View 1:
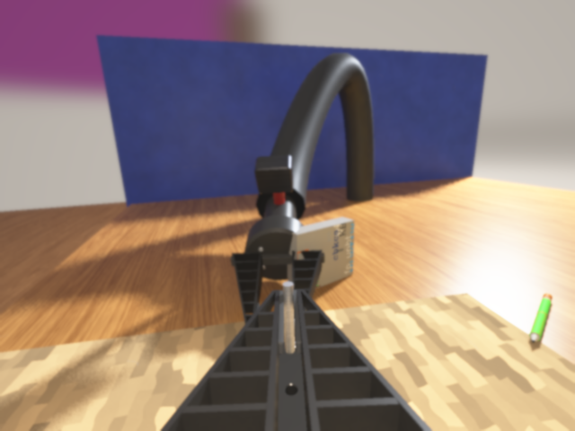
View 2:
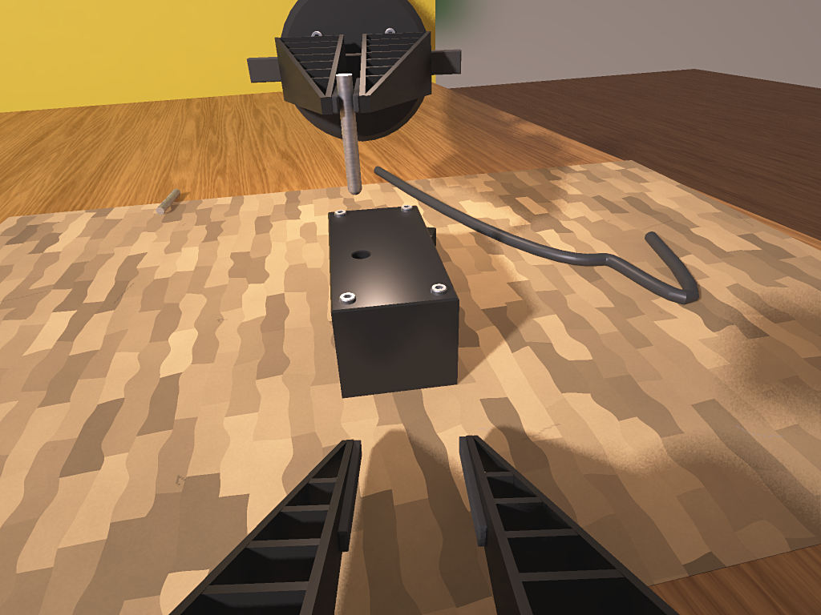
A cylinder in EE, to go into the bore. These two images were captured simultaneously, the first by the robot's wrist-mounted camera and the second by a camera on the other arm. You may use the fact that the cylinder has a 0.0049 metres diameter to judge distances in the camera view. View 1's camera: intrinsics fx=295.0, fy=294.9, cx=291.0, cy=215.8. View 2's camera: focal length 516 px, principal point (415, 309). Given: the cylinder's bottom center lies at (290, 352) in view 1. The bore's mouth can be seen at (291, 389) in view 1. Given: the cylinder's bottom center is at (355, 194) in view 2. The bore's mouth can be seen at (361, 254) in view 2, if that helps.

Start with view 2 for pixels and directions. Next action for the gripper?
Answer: It's lined up and straight, so slide it straight in.
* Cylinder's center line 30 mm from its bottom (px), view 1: (288, 299)
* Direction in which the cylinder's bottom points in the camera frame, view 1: [0.02, 0.97, 0.26]
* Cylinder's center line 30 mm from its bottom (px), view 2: (346, 103)
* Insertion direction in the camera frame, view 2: [0.02, 0.85, 0.53]
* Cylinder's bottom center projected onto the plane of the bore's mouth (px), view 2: (360, 254)
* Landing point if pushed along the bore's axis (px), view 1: (291, 389)
